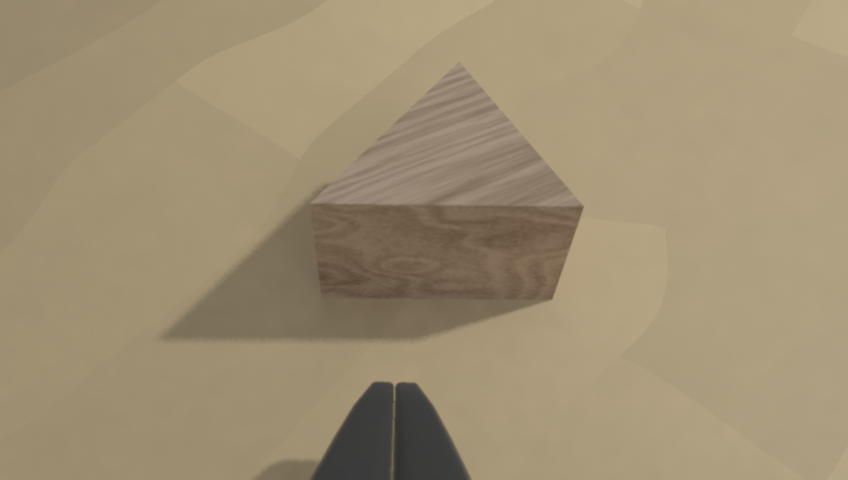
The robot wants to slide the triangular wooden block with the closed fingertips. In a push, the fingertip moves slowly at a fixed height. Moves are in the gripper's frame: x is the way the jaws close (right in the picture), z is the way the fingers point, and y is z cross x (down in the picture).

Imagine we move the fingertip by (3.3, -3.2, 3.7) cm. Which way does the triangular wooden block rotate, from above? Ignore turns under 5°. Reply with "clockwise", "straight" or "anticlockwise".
anticlockwise

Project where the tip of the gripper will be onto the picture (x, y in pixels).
(527, 224)

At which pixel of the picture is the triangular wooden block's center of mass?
(446, 204)

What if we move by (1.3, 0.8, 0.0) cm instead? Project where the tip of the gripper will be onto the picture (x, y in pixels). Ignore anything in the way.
(451, 435)

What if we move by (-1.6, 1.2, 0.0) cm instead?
(319, 451)

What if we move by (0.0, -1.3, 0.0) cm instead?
(396, 341)

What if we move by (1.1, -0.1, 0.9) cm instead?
(443, 382)
